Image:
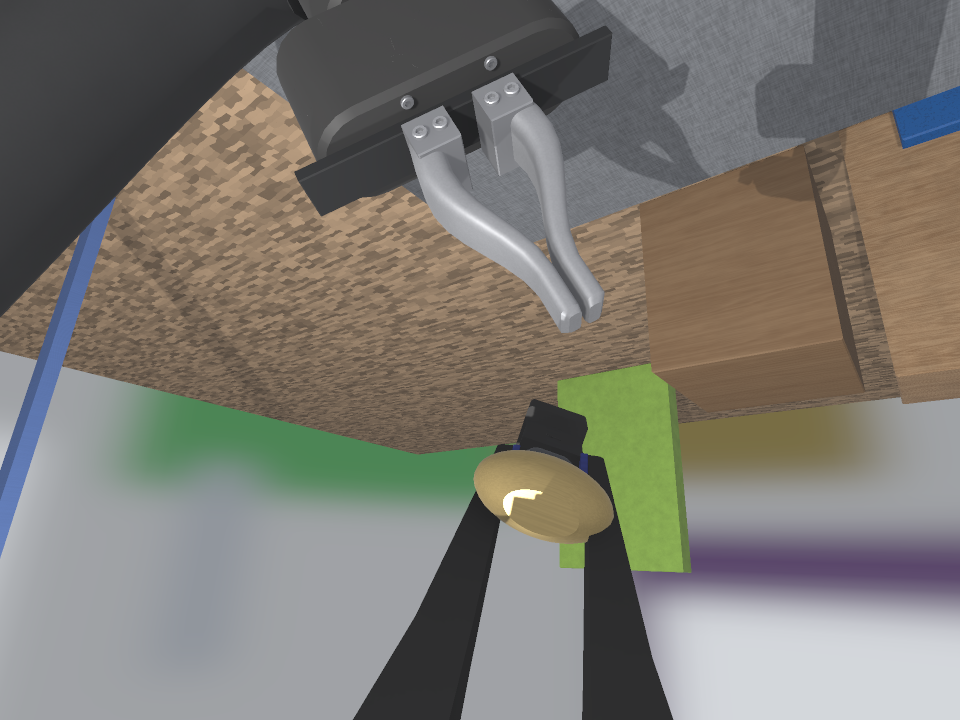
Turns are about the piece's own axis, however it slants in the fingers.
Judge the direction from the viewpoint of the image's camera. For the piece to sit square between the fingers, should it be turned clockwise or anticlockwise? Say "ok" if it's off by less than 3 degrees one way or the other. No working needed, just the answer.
Anticlockwise
